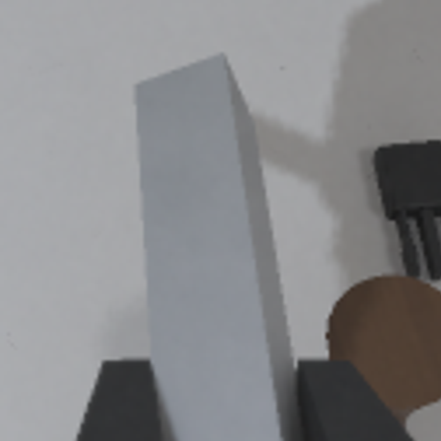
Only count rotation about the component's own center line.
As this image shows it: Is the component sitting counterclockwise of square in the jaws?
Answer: yes

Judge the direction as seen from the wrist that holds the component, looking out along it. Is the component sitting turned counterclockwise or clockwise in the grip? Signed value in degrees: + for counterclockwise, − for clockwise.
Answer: 24

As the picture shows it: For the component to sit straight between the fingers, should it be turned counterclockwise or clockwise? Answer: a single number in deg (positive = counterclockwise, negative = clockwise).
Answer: -24
